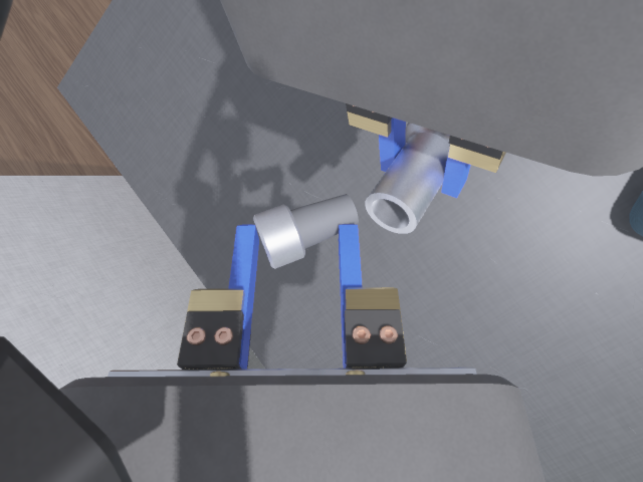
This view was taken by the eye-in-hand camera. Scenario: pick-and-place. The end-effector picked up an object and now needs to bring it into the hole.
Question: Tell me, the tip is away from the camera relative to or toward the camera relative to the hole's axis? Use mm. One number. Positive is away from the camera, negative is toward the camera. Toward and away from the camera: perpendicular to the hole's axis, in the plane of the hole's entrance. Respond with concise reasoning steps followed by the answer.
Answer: Tip at (351, 209), hole at (390, 214)
Gap along the axis ≈ 5.4 mm
Pushed straight in, it lands at (358, 200)
Its miss has a component of 6.3 px away from the camera
Scale that way ≈ 1.45 px/mm
Offset = 6.3 / 1.45 = 4.3 mm
=> 4.3

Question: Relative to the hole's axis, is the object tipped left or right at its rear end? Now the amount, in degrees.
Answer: Left, 33°

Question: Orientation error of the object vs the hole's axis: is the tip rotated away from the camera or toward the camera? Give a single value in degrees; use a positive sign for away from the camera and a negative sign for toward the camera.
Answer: -12

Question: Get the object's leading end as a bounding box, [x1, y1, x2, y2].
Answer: [344, 194, 358, 224]

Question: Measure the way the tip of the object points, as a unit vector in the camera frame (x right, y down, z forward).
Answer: [0.92, -0.35, 0.16]

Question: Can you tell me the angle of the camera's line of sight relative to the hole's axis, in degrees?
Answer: 56°

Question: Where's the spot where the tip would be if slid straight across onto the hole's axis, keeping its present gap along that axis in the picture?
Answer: (383, 224)
